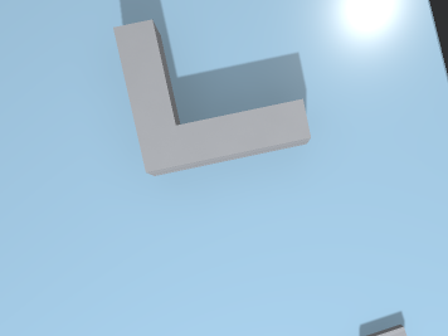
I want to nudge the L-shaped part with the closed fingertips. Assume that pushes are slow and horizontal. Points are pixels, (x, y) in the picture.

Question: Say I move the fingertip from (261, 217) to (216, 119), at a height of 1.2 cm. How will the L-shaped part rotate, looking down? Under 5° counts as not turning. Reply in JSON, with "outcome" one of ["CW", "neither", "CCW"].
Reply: {"outcome": "CCW"}
